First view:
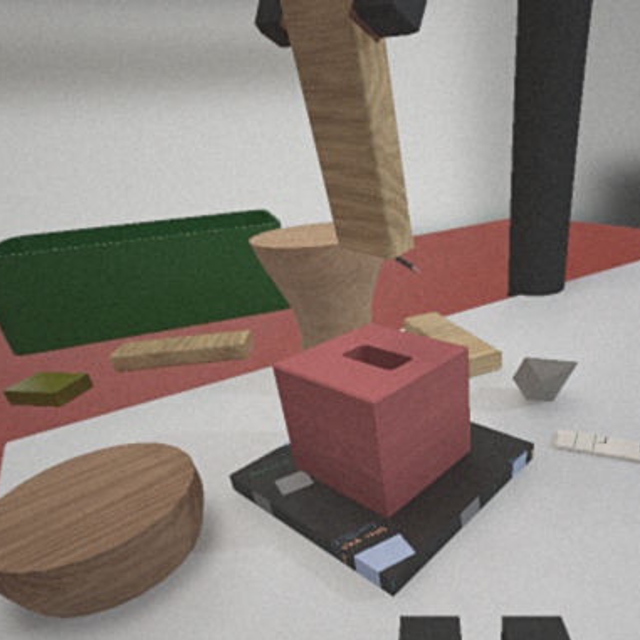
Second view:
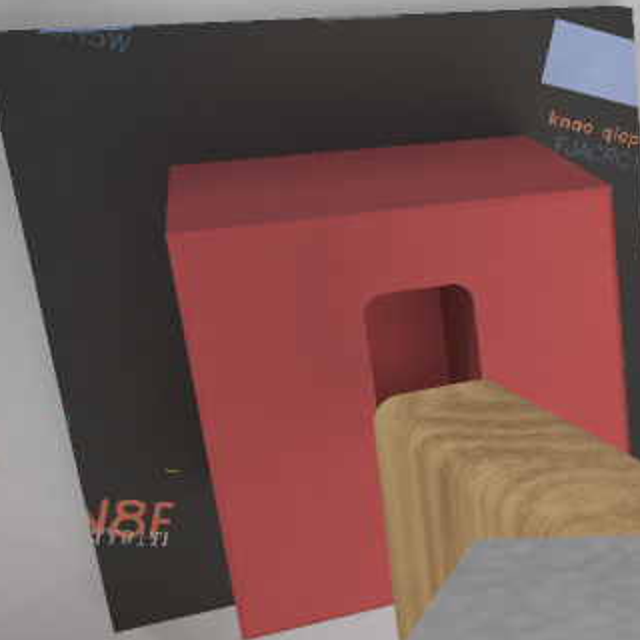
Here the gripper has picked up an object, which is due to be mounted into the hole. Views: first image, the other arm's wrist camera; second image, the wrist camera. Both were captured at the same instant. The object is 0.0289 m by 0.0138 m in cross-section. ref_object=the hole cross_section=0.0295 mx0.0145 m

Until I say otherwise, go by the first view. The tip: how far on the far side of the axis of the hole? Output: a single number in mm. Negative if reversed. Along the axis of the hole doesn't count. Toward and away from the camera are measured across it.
+2.5
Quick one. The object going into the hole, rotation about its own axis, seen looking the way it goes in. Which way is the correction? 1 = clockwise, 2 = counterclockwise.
2
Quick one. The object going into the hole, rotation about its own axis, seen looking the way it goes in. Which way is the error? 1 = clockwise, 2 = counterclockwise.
1
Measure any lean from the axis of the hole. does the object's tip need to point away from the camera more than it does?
no
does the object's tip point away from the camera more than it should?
yes
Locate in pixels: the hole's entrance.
[376, 356]
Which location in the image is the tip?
[375, 246]
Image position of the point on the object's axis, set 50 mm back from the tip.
[345, 87]
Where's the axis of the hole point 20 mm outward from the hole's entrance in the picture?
[370, 309]
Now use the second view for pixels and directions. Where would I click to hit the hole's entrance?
[430, 389]
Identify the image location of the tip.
[451, 516]
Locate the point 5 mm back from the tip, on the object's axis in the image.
[468, 530]
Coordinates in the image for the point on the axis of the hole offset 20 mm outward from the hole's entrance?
[457, 441]
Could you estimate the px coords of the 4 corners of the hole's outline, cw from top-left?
[361, 296], [471, 281], [492, 475], [389, 496]
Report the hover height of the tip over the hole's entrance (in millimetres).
43.0 mm
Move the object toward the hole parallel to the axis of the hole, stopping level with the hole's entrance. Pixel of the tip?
[392, 387]
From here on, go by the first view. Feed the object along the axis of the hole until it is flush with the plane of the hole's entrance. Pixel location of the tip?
[386, 353]
